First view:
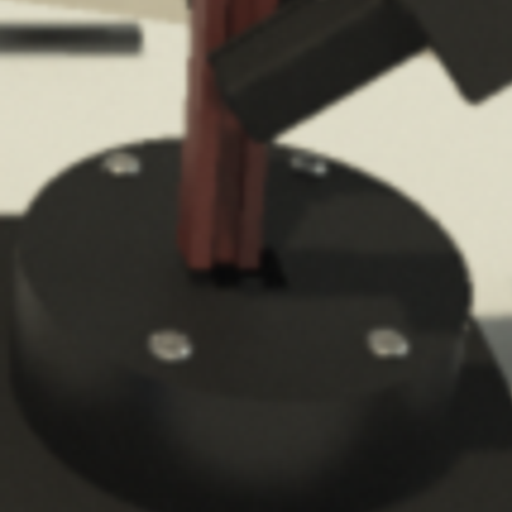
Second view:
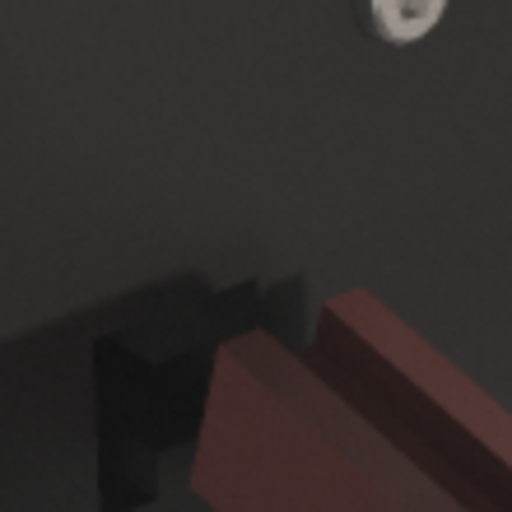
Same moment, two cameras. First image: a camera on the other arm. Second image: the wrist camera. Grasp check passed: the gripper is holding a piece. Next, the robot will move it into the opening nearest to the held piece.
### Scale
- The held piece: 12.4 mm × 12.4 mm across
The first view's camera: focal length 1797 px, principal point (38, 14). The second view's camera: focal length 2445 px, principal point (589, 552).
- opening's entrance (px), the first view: (245, 267)
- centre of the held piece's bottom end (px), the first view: (217, 255)
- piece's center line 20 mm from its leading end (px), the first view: (223, 150)
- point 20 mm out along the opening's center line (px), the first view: (258, 175)
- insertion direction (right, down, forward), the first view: [-0.07, 0.88, 0.46]
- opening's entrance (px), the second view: (180, 400)
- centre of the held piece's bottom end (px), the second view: (275, 386)
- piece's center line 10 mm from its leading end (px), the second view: (375, 476)
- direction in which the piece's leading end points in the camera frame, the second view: [-0.70, -0.61, 0.38]
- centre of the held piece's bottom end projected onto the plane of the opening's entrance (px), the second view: (245, 369)
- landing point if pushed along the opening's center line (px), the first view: (215, 268)
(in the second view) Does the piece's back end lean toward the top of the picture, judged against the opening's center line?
no
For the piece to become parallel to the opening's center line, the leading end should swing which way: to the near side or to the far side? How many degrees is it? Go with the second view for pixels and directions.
far side, 10 degrees
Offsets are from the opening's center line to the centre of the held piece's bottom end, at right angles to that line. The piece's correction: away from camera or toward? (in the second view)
Toward the camera.
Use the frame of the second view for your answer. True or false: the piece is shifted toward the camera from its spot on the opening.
False
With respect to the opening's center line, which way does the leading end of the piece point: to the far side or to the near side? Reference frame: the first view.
near side
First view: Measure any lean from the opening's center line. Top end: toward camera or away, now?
away
